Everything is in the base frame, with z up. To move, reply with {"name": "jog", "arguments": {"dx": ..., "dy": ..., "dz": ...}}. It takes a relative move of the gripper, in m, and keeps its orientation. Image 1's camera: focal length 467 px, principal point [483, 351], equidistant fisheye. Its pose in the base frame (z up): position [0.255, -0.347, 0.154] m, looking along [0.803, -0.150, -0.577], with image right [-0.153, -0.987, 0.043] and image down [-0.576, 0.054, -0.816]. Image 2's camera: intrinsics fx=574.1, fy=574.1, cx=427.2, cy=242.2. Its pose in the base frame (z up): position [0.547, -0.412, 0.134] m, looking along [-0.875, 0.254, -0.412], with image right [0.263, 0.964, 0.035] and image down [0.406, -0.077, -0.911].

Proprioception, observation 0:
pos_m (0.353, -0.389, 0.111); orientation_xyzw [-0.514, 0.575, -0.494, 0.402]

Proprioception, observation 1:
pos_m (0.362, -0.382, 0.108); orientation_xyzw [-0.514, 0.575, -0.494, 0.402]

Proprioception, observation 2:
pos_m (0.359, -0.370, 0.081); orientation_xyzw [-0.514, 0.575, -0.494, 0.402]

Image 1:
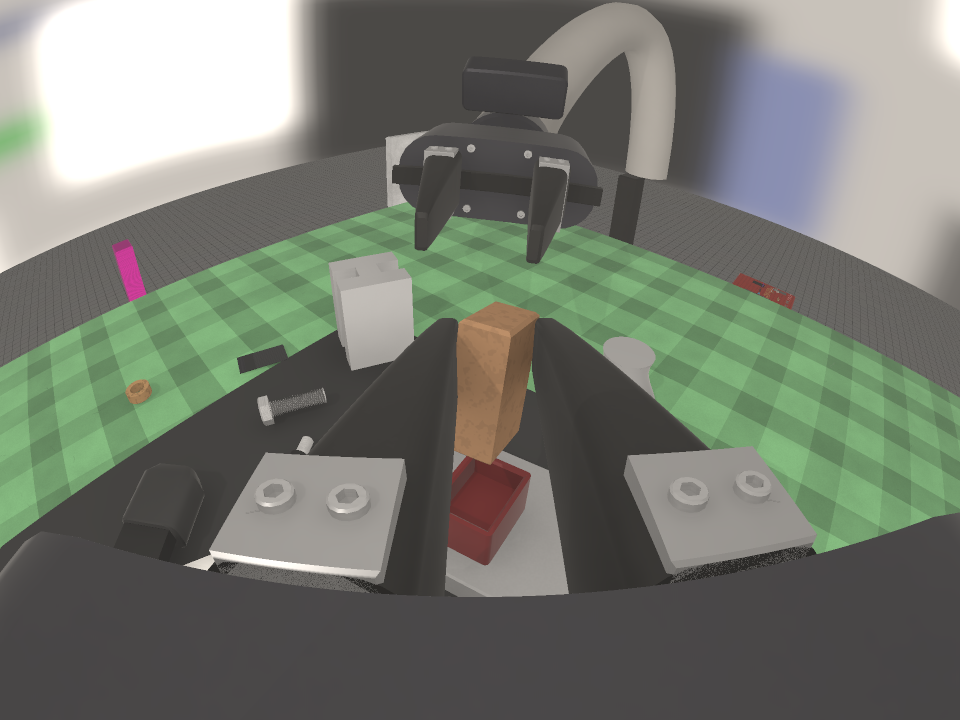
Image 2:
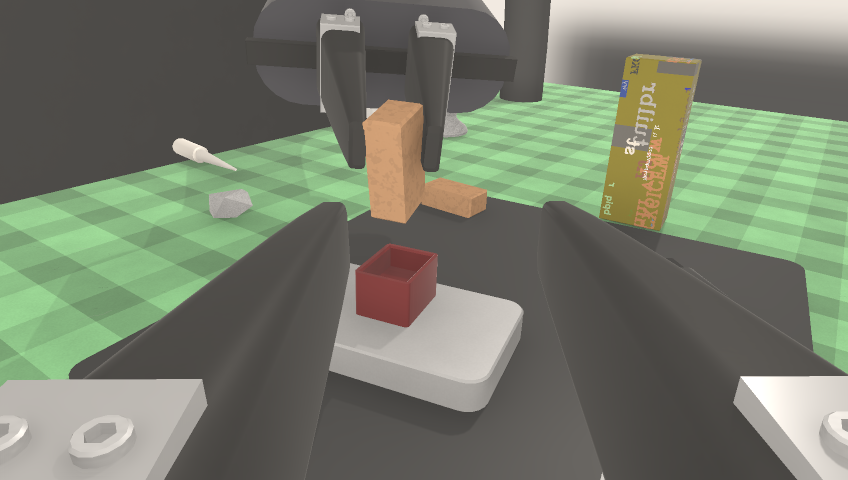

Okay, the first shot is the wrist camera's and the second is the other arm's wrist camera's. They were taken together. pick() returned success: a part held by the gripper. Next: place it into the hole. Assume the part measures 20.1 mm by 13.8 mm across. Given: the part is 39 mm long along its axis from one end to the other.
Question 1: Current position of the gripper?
(0.359, -0.370, 0.081)

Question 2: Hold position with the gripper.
{"name": "jog", "arguments": {"dx": 0.000, "dy": 0.000, "dz": 0.000}}
